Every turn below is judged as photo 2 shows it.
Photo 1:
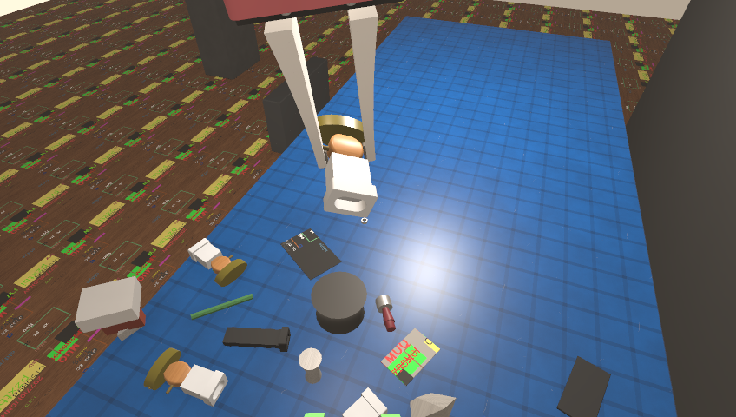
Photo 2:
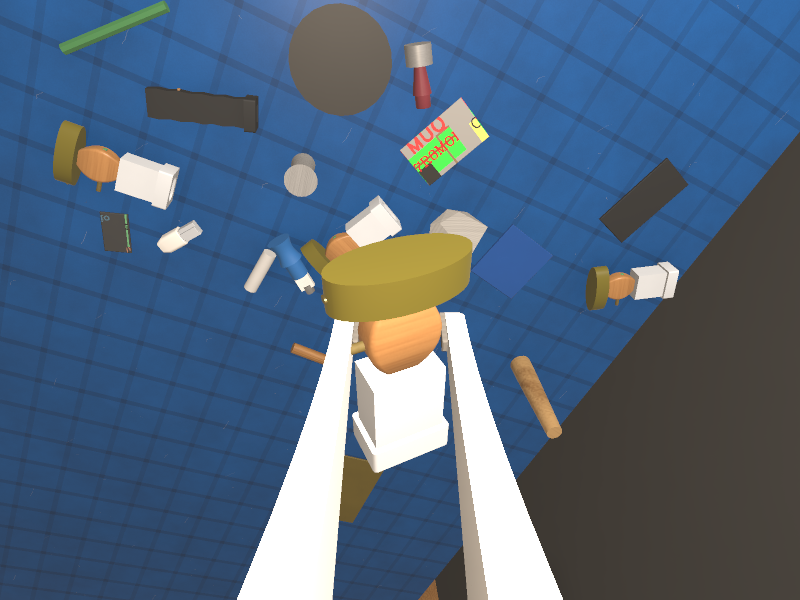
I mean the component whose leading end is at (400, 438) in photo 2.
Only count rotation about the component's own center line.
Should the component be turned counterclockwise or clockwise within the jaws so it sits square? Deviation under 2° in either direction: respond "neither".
clockwise

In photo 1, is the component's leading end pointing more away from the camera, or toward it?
toward
